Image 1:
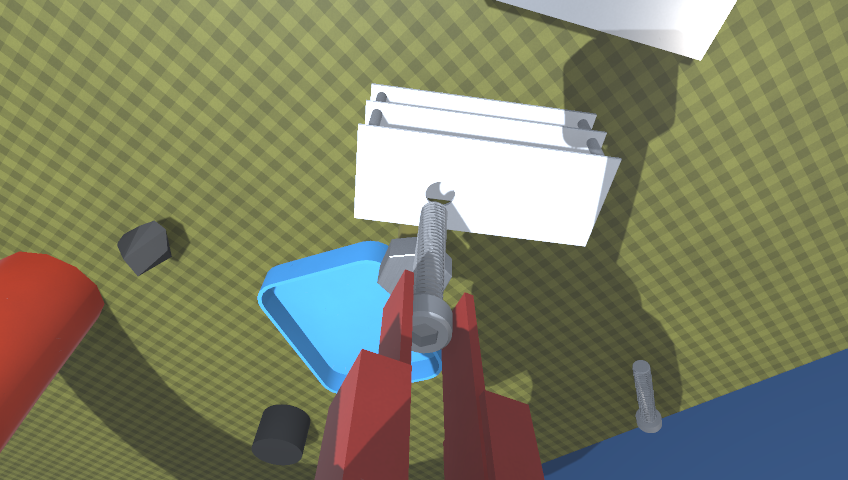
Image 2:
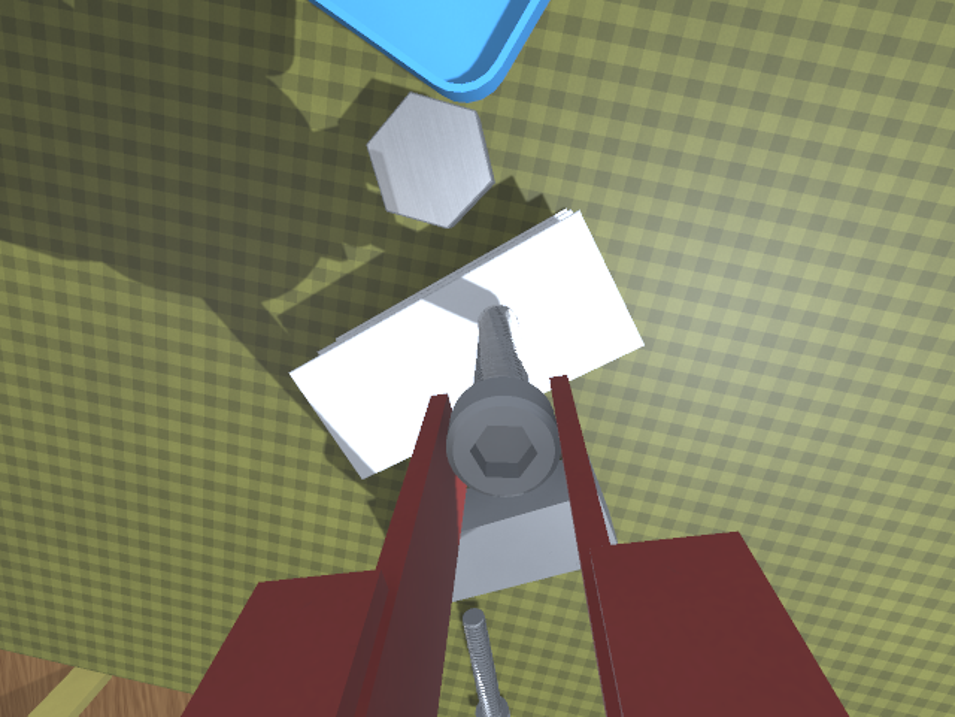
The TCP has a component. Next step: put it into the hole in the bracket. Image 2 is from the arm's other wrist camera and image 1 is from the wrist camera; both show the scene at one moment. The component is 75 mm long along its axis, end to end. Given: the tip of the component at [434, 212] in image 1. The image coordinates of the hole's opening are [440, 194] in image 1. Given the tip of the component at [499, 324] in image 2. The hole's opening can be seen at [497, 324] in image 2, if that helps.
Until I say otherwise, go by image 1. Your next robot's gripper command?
Tilt the component's rear end 3.4° away from the camera, pivoting on its tip. Move the component 2.5 mm right and 1.8 mm toward the camera. Then guide it straight in.
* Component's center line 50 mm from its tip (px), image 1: [427, 285]
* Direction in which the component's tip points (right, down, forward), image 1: [0.07, -0.57, 0.82]
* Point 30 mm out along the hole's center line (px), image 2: [492, 350]
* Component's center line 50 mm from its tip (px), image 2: [501, 390]
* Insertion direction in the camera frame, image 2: [0.09, -0.31, 0.95]
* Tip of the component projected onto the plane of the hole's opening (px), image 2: [500, 315]
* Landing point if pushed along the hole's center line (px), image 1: [434, 197]
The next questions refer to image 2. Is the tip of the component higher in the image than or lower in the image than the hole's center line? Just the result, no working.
Higher
